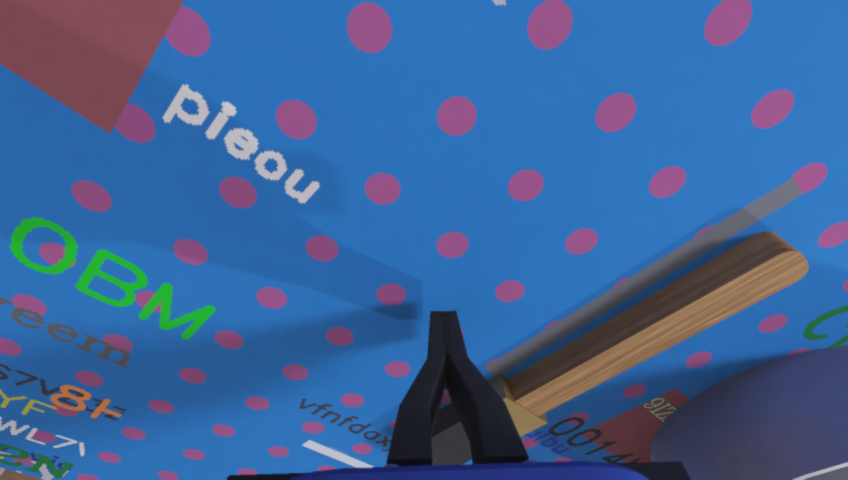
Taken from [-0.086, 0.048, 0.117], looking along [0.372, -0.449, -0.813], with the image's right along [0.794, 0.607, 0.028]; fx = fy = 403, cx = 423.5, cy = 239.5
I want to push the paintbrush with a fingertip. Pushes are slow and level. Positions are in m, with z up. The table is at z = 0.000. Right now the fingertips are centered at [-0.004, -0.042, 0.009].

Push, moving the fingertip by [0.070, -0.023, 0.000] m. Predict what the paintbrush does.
It slides, and turns counterclockwise by about 20° (seen from above).

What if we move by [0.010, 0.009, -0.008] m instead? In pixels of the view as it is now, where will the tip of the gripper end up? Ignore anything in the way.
[473, 312]

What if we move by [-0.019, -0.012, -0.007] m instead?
[386, 314]

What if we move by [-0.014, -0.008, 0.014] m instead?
[401, 355]
